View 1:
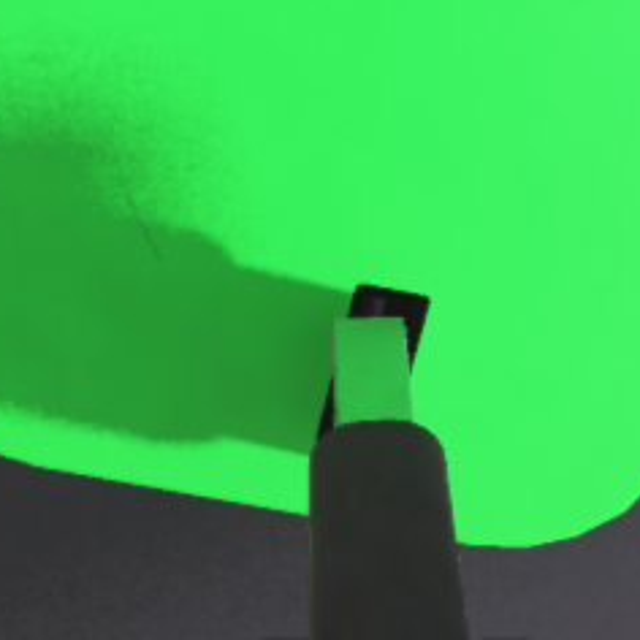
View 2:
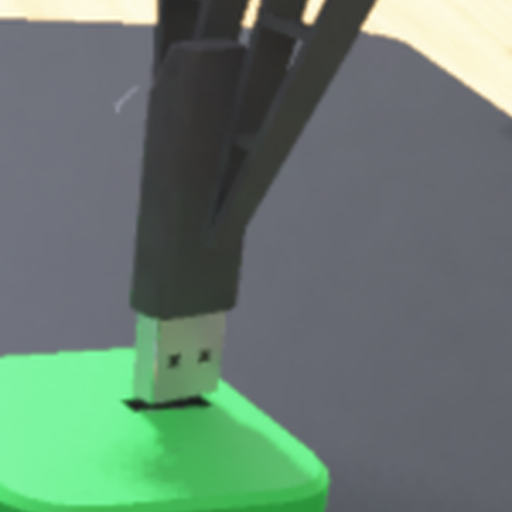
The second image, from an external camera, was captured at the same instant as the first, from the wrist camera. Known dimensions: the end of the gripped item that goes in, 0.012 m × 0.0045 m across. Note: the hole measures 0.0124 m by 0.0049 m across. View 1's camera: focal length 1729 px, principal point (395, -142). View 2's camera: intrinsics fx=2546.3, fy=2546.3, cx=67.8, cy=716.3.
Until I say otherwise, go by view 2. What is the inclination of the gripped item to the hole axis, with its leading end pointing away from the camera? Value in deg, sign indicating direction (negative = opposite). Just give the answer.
-2

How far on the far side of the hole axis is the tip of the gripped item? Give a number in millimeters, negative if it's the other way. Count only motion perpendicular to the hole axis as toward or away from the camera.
0.5

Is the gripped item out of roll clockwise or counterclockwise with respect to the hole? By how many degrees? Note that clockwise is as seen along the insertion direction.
Counterclockwise, 13 deg

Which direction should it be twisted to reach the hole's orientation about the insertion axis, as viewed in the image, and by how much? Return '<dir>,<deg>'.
clockwise,13

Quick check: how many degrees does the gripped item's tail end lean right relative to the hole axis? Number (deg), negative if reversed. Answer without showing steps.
-1

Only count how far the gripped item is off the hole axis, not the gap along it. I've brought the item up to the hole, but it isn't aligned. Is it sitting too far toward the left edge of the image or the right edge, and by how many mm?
The right edge, 1.0 mm

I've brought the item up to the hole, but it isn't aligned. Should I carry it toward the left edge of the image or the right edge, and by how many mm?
The left edge, 1.0 mm

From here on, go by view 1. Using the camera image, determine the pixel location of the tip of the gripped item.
(368, 396)

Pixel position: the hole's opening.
(372, 371)

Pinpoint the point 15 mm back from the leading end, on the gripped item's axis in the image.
(379, 564)

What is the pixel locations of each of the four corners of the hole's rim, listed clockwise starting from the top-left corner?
(356, 281), (432, 296), (387, 457), (313, 443)

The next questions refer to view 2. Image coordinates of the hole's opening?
(166, 402)

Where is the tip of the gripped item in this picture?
(174, 393)

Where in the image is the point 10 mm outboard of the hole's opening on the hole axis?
(174, 332)

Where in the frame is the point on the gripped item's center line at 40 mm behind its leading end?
(204, 97)

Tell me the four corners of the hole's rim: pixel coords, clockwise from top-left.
(117, 399), (199, 393), (215, 406), (132, 412)

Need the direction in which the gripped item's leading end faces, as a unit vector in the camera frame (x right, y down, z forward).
[-0.08, 0.90, 0.44]

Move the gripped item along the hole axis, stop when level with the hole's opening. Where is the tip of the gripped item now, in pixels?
(173, 402)

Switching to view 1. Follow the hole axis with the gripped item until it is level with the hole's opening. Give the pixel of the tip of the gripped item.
(368, 384)
